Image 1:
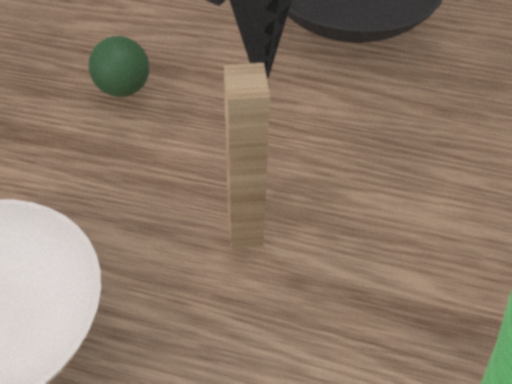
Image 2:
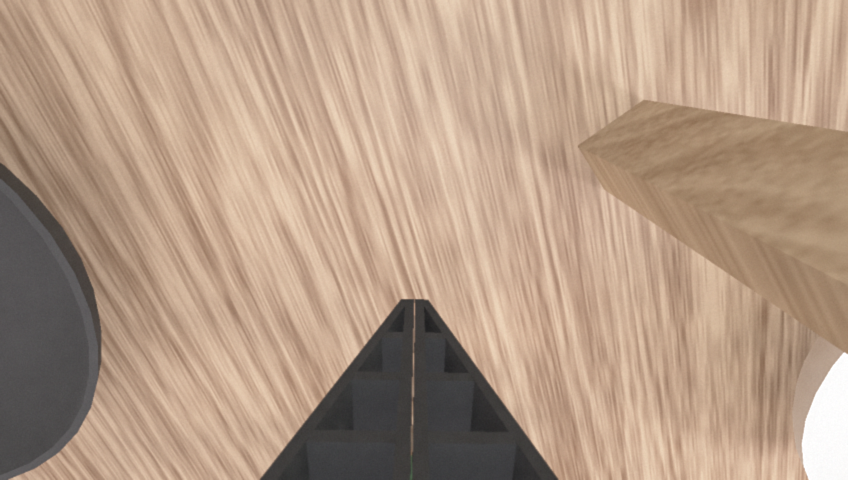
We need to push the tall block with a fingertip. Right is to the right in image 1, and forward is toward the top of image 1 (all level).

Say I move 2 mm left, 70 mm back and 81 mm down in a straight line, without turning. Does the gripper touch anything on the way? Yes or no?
Yes
